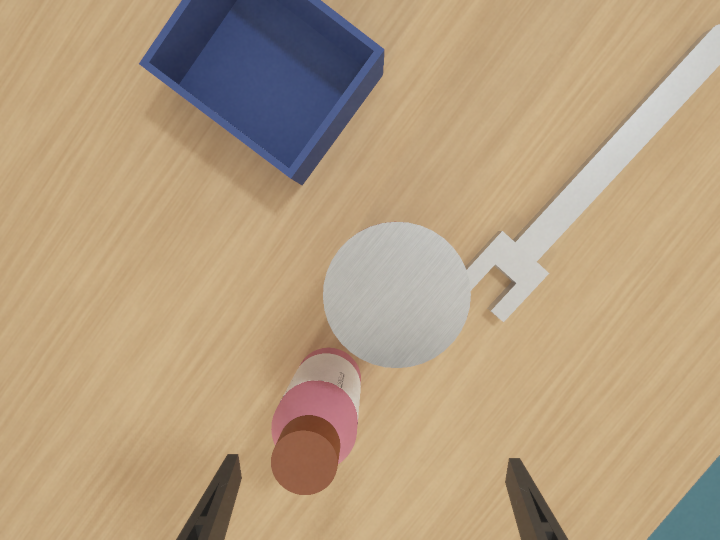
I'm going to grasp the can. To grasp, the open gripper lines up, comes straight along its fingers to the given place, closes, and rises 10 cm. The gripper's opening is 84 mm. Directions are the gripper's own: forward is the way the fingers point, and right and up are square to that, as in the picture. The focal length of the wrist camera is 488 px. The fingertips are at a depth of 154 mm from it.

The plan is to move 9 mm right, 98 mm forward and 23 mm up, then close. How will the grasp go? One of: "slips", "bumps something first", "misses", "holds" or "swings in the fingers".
holds
